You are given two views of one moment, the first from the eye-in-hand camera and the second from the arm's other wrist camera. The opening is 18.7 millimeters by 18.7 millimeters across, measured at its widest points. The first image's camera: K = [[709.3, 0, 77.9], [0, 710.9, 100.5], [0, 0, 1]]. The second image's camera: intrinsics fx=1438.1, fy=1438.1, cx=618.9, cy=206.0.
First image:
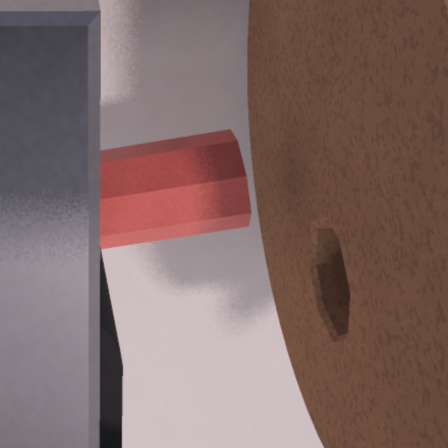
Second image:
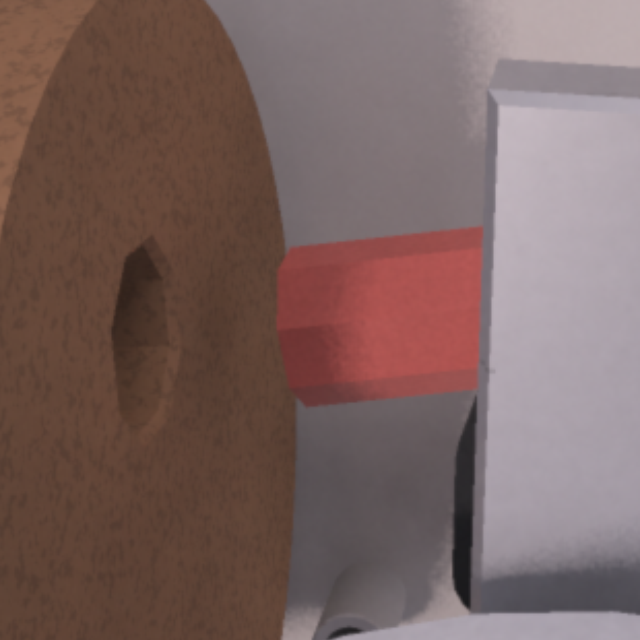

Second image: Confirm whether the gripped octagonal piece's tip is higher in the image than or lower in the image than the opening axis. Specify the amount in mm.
1.1 mm higher
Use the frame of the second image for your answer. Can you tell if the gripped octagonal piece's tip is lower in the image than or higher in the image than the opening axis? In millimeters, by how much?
1.1 mm higher
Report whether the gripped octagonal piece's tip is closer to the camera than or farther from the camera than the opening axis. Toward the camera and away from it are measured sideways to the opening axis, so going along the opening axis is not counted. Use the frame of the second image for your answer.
farther
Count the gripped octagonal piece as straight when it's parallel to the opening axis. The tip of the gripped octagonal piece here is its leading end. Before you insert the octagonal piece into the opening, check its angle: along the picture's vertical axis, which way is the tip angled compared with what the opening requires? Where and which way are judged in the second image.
Down
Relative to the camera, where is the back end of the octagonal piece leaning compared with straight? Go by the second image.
Toward the camera
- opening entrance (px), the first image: [327, 277]
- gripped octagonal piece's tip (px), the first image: [239, 177]
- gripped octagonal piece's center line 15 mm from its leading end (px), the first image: [166, 188]
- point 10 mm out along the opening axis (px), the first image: [269, 281]
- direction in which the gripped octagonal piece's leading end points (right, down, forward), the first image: [0.98, -0.17, -0.07]
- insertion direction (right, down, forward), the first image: [1.00, -0.08, -0.03]
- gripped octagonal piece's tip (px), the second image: [298, 327]
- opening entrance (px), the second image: [148, 339]
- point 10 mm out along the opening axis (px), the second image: [243, 337]
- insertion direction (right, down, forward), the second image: [-1.00, 0.02, 0.00]
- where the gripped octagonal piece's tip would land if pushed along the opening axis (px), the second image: [218, 328]
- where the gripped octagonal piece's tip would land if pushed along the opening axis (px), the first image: [288, 173]
